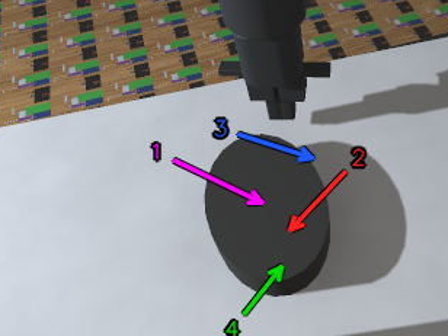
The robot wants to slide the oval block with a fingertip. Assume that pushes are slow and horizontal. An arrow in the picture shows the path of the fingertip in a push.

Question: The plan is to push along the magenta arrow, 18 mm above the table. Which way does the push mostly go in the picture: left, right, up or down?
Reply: right

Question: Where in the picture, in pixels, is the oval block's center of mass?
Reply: (268, 209)

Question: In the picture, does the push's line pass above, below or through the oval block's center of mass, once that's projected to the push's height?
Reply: Through it

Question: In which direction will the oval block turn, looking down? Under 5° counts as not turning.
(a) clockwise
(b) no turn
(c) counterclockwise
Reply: b
